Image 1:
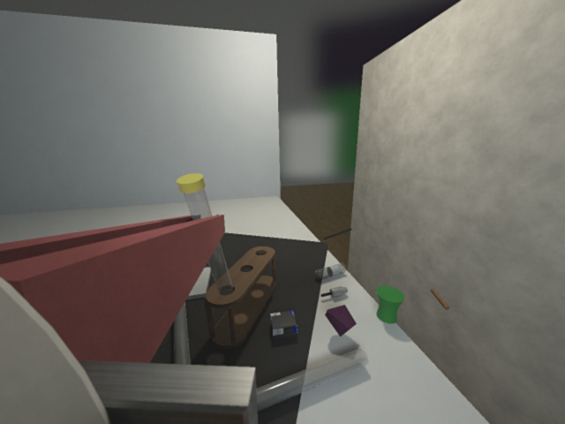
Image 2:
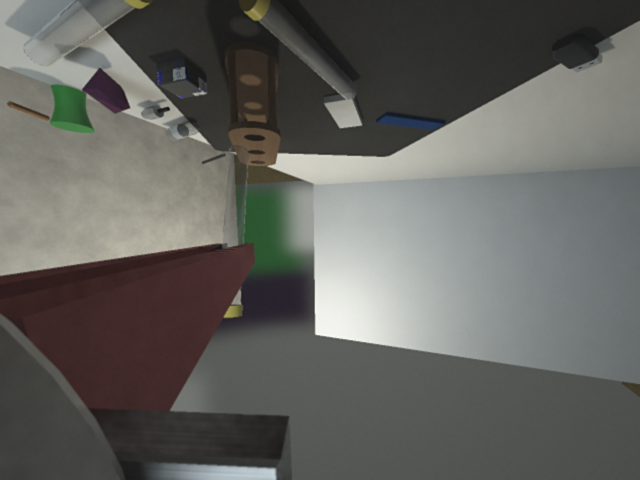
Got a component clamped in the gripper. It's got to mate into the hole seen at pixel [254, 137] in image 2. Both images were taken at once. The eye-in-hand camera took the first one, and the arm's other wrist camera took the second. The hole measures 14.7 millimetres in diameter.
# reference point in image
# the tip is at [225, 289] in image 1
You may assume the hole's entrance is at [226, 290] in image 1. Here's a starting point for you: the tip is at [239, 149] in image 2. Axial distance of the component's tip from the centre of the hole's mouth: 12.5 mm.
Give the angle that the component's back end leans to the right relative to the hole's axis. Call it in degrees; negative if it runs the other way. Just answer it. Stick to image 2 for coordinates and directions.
-5
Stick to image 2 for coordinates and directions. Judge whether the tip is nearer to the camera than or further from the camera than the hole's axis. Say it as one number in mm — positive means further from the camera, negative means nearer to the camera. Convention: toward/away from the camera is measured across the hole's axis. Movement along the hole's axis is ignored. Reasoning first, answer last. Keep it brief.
Image 2: tip at [239, 149], hole at [254, 137]
Image 1: tip at [225, 289], hole at [226, 290]
Let g be the gap along the axis, d the offset away from image 2's camera, and s the offset to the right in image 2
s ≈ -10.5 mm
In image 2 it looks 7.8 mm out along the axis: 0.95 g + 0.3 d + 0.01 s = 7.8
In image 1 it looks -0.9 mm across the axis (right is positive): 0.65 d - 0.76 s = -0.9
Solving: g = 12.6 mm, d = -13.7 mm
So: -13.7
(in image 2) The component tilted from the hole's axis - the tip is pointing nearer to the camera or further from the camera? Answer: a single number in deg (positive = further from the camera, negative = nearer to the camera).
+16
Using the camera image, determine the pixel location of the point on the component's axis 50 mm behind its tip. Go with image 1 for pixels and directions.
[211, 246]
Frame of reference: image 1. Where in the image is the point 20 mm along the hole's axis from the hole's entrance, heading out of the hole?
[224, 271]
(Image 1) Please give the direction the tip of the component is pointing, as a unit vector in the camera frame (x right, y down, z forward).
[0.05, 0.83, 0.55]
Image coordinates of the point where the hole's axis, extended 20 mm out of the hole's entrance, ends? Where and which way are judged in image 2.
[255, 166]
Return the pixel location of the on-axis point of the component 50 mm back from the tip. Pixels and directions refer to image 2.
[234, 225]
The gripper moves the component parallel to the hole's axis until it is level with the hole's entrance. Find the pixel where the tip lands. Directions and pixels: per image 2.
[238, 129]
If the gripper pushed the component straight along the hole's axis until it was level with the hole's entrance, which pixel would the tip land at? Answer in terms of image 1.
[227, 302]
